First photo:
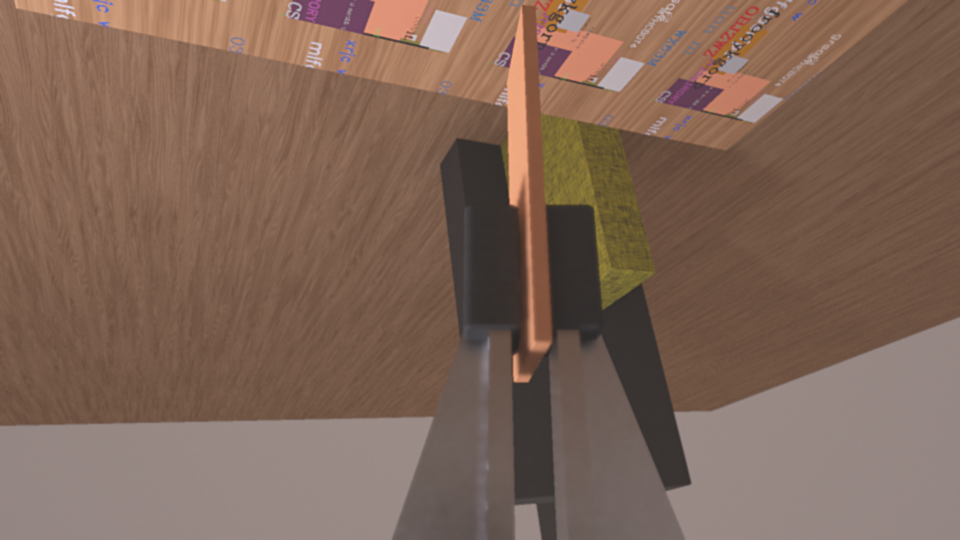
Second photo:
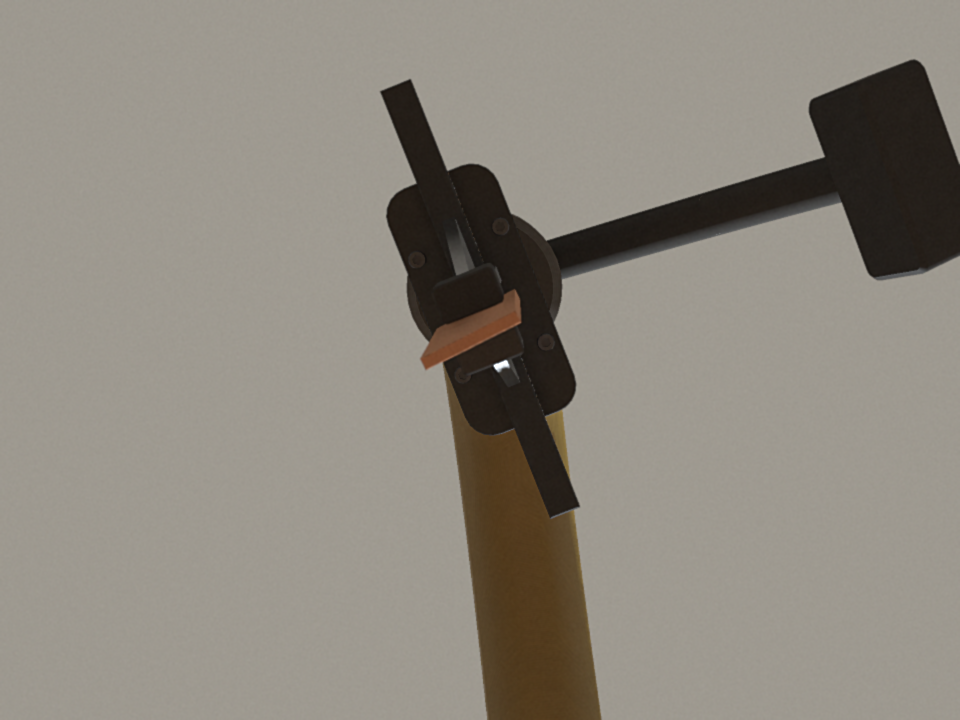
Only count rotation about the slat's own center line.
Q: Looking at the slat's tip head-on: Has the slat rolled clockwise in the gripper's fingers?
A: No

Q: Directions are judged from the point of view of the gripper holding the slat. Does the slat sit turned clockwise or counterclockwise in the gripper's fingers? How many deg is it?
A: Clockwise, 5°

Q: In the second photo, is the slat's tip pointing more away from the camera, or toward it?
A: Toward

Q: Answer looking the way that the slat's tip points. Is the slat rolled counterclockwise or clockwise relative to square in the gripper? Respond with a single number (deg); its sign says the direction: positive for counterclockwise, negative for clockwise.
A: -5

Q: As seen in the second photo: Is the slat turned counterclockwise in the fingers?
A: Yes

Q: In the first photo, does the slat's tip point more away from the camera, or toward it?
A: Away
